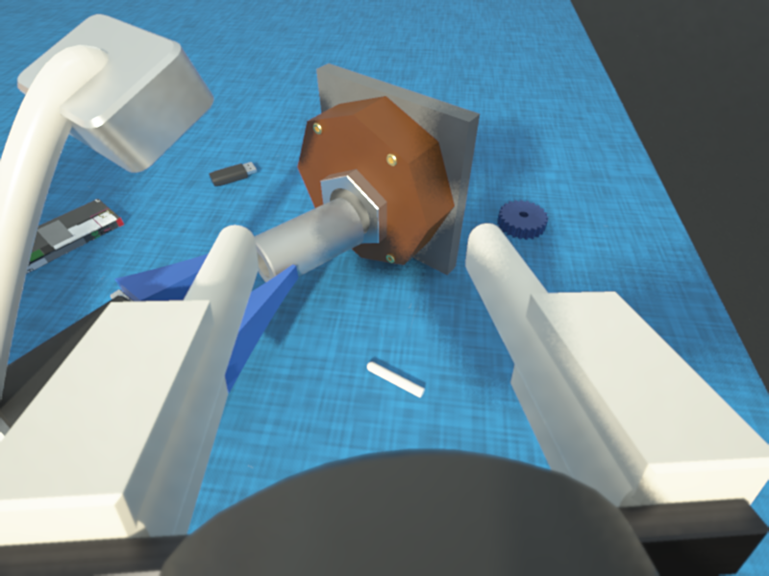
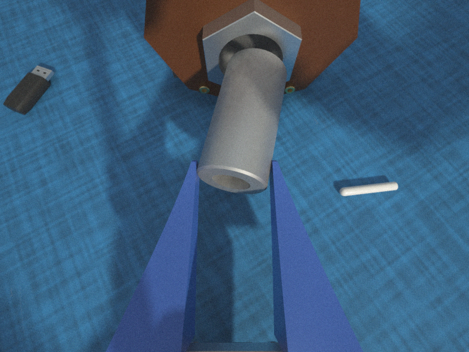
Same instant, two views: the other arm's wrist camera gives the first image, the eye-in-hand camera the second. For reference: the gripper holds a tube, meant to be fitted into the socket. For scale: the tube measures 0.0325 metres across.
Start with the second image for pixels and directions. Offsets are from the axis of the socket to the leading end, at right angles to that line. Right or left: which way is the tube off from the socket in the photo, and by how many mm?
Right, 3.0 mm
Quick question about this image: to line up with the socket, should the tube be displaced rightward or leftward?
It should be displaced leftward.
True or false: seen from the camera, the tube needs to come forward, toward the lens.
True
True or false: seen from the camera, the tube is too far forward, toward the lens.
False
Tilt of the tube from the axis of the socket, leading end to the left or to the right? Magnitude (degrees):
right, 12.1°
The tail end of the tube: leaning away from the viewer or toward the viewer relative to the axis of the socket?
toward
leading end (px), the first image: (348, 221)
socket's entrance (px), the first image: (349, 212)
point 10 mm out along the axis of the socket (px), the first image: (338, 219)
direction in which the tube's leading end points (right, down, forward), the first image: [0.77, -0.46, 0.44]
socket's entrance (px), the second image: (250, 62)
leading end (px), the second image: (256, 74)
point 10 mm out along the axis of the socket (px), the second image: (250, 77)
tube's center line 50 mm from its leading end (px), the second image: (237, 156)
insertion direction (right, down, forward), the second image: [0.00, -0.94, 0.33]
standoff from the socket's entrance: 5.0 mm
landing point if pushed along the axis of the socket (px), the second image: (256, 66)
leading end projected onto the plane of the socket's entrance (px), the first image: (353, 217)
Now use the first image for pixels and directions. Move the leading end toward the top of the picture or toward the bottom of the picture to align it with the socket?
up
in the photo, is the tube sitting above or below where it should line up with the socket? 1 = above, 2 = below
2
